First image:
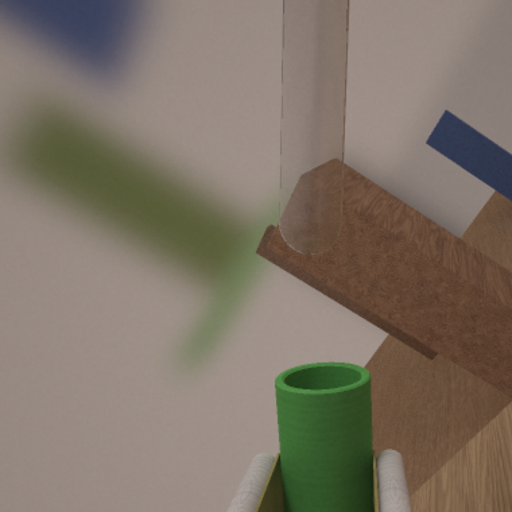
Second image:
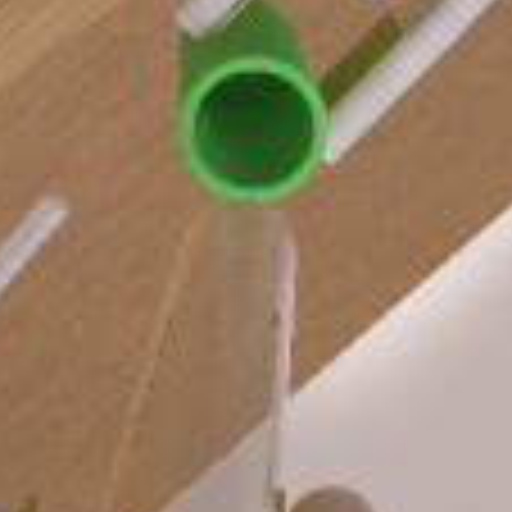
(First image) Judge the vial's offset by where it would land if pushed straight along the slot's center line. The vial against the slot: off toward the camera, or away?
away
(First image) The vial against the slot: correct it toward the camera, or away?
toward the camera
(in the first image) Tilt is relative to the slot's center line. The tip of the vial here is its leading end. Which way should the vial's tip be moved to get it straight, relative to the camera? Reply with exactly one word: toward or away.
away
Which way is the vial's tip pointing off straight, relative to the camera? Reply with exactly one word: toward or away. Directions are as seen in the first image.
toward
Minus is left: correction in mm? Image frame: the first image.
2 mm
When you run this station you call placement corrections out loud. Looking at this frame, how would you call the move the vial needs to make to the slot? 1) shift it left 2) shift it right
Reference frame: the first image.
2
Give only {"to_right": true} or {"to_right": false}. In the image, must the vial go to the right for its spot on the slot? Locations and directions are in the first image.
{"to_right": true}
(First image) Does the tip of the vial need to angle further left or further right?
Further right
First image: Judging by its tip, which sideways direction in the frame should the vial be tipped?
Right
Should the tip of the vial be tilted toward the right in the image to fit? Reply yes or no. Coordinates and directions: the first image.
yes
